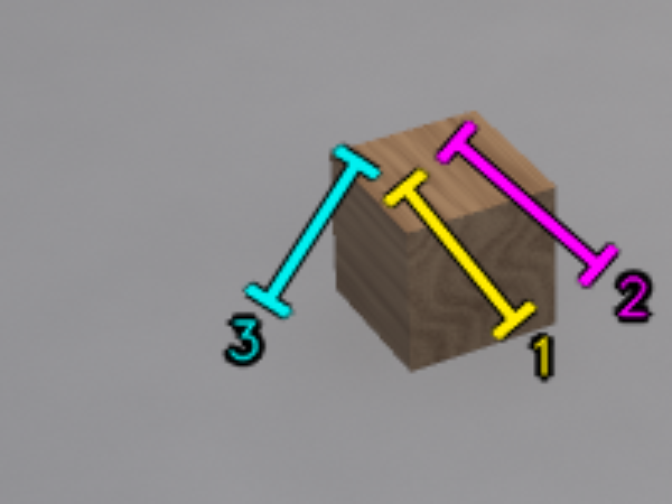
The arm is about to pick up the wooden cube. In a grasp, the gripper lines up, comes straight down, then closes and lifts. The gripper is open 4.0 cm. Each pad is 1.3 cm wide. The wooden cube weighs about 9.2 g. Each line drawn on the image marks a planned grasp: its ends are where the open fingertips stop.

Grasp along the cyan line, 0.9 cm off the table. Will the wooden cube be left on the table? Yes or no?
Yes
